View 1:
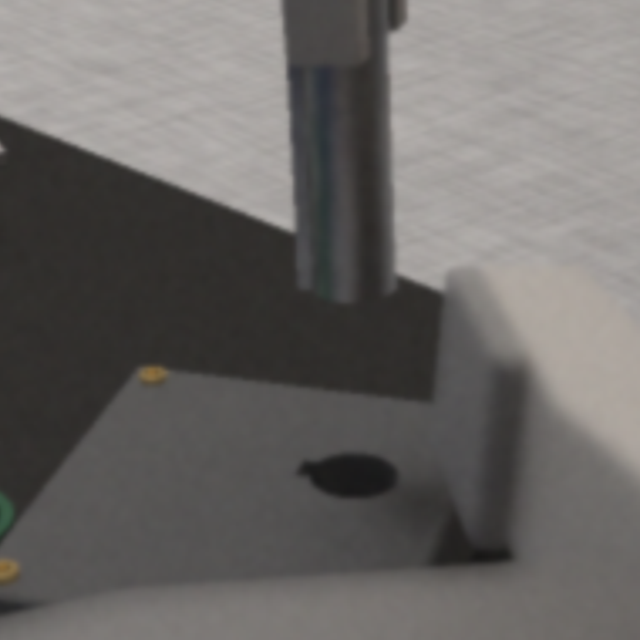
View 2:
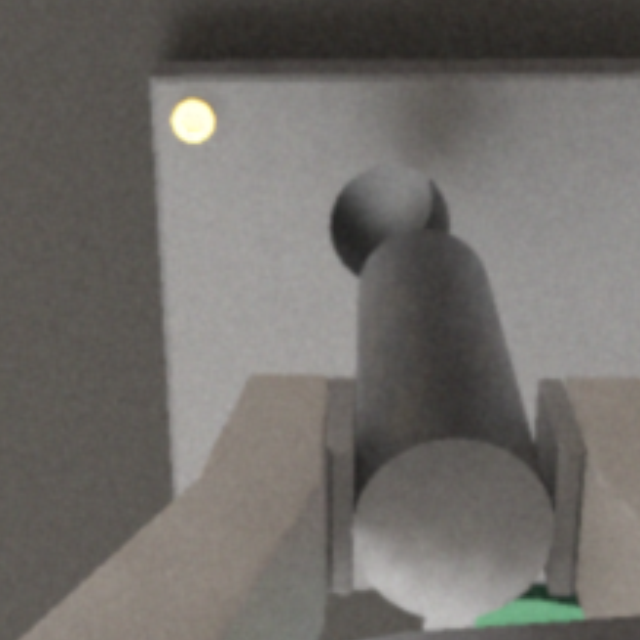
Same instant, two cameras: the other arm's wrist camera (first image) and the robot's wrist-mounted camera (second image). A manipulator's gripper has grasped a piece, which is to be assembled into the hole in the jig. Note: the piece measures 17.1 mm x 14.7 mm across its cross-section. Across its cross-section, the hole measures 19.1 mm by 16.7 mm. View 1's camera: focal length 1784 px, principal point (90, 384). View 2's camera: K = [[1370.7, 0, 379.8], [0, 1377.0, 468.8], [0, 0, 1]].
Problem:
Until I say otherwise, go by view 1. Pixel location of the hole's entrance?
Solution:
(353, 475)
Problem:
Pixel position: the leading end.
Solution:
(354, 287)
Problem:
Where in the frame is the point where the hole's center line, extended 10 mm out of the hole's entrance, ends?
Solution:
(353, 429)
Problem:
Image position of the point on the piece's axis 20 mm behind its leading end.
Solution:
(349, 178)
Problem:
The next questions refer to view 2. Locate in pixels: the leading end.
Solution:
(423, 294)
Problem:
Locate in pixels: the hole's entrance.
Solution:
(390, 226)
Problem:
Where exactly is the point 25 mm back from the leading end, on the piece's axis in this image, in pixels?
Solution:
(433, 373)
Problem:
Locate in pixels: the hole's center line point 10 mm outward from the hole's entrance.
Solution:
(397, 241)
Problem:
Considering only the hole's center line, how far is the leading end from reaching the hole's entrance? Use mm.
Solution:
38.8 mm
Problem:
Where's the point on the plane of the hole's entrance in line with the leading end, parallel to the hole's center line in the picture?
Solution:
(390, 225)
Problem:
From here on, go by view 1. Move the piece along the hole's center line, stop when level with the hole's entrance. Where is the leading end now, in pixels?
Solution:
(354, 475)
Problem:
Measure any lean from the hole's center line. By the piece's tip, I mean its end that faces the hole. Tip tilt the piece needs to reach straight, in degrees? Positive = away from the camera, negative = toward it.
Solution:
+5°
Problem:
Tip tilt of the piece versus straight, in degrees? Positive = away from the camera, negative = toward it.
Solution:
-5°
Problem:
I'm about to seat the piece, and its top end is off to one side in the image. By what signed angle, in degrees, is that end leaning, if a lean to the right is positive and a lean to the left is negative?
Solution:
-2°
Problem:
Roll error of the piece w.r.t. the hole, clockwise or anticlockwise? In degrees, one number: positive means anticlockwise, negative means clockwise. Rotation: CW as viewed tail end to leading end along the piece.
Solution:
0
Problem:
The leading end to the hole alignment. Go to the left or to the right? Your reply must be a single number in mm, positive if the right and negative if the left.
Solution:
-0.1
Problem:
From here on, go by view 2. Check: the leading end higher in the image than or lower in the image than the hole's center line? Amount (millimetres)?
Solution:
0.2 mm higher
